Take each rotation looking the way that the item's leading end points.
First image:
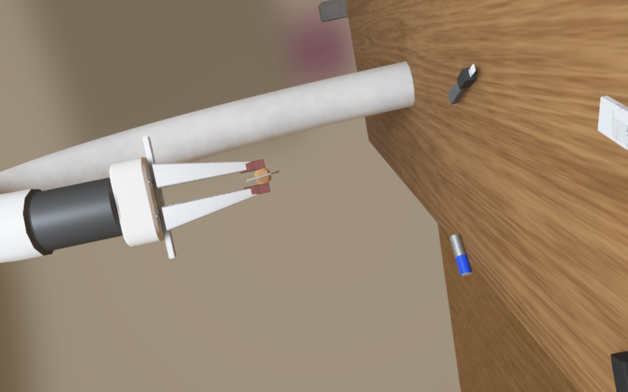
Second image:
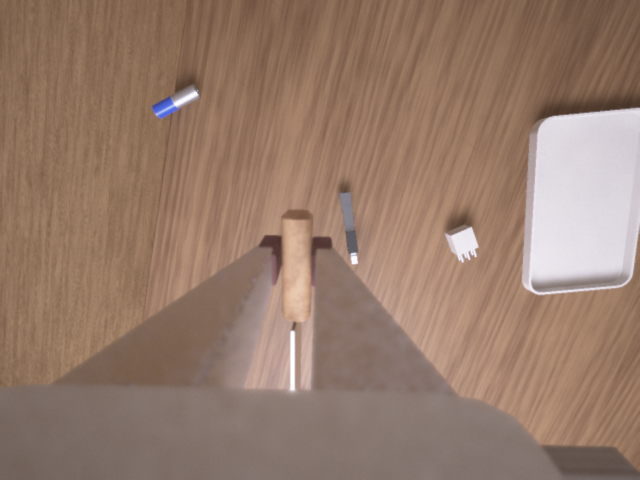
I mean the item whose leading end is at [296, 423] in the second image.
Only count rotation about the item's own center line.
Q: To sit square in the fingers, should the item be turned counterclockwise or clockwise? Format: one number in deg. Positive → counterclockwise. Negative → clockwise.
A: 4.5
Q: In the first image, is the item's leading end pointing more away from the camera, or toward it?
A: Toward
